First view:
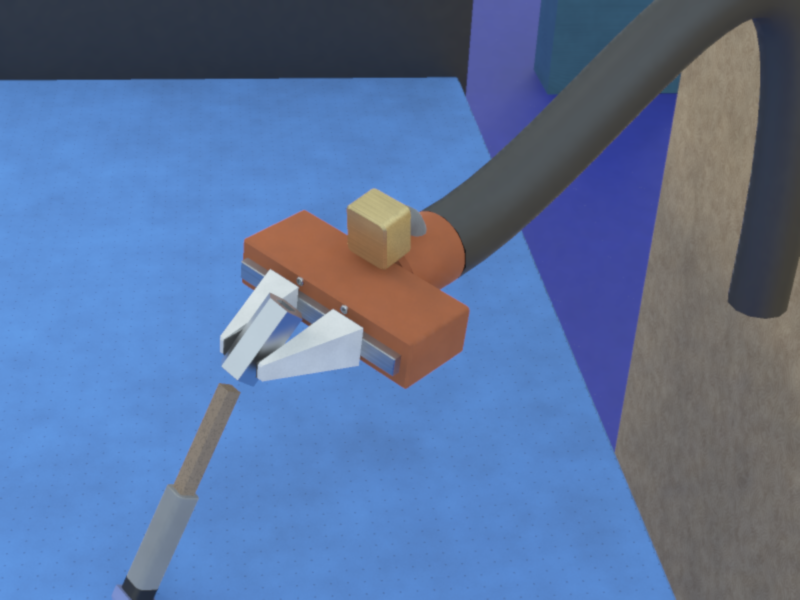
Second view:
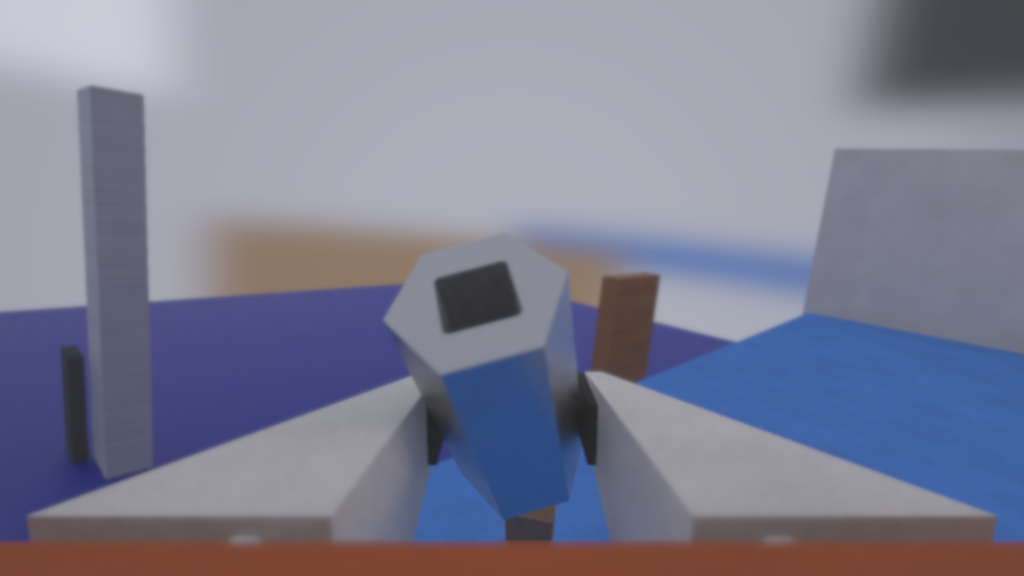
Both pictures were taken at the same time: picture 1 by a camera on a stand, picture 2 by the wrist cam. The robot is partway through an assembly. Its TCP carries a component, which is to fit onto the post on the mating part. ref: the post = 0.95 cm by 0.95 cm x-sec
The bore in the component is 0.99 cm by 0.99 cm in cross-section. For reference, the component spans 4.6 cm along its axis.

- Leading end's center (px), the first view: [237, 373]
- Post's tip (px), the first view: [229, 387]
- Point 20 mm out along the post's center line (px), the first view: [244, 355]
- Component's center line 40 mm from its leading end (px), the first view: [280, 313]
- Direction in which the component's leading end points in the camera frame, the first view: [-0.59, 0.80, 0.14]
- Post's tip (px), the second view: [532, 495]
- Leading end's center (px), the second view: [522, 457]
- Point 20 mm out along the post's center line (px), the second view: [535, 434]
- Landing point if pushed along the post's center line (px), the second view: [522, 485]
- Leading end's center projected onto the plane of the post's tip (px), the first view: [229, 389]
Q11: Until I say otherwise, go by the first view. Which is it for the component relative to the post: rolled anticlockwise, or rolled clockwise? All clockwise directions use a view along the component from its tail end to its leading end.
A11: Anticlockwise
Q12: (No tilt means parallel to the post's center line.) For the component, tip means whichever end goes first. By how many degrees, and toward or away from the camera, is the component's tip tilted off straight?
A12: 2 degrees, toward the camera.
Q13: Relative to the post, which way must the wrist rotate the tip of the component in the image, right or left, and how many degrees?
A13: Right, 11 degrees
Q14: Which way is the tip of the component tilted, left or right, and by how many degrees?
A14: Left, 11 degrees
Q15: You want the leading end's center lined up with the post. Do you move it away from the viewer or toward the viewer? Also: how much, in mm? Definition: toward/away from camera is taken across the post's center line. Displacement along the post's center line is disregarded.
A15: Away, 3 mm
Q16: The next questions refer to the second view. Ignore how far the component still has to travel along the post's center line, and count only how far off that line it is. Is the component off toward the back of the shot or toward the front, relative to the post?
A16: Toward the back
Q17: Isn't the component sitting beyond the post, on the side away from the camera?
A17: Yes
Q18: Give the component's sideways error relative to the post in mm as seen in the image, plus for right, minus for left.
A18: -2 mm
